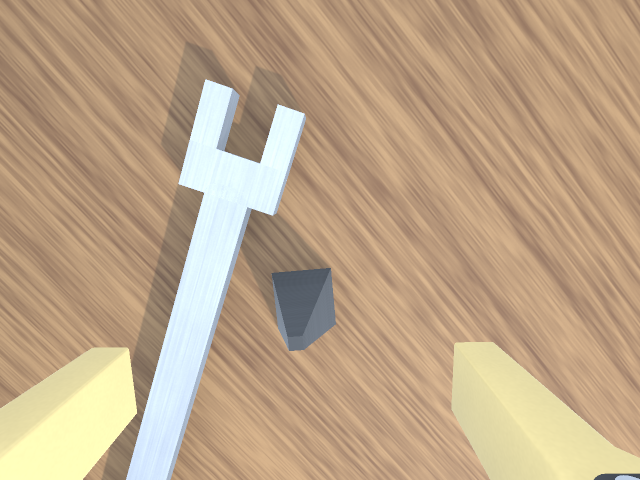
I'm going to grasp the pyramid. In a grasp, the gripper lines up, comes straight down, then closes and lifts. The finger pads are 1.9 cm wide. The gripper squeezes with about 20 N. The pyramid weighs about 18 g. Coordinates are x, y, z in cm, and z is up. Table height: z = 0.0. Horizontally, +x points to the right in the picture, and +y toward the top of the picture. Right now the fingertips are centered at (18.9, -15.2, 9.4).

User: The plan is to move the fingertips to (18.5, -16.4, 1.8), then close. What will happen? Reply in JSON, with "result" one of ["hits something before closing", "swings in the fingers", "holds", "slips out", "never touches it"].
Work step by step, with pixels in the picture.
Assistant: Open fingertips: (214, 313) and (384, 310)
Their height above the table: 1.8 cm
Way in: clear.
The fingers overlap it by 3.3 cm from their tips.
Width at the pads: 2.2 cm
Once gripped, the pads press on it about 15° from head-on.
Weight: about 18 g
Center of mass: (302, 309), 0.0 cm horizontally from the middle of where it's gripped
The pads can hold that.
Answer: {"result": "holds"}
